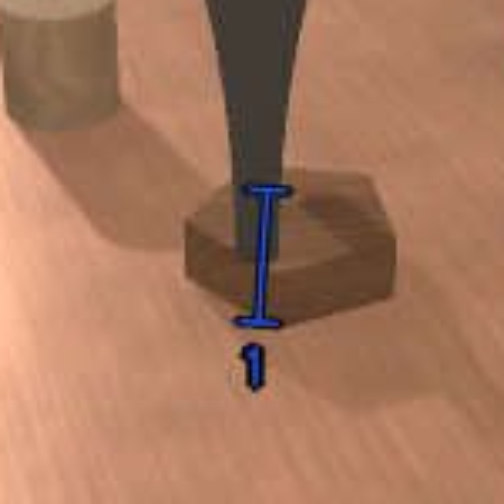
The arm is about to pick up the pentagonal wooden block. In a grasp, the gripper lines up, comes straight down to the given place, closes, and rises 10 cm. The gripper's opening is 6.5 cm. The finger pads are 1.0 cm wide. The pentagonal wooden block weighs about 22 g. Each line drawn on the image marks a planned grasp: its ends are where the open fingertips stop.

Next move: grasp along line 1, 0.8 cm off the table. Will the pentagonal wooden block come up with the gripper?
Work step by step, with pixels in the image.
Open fingertips: (258, 322) and (267, 190)
Way in: clear.
The fingers overlap it by 1.0 cm from their tips.
Width at the pads: 5.1 cm
Once gripped, the pads press on it about 20° from head-on.
Weight: about 22 g
Center of mass: (294, 241), 0.8 cm horizontally from the middle of where it's gripped
The pads can hold that.
Answer: Yes.
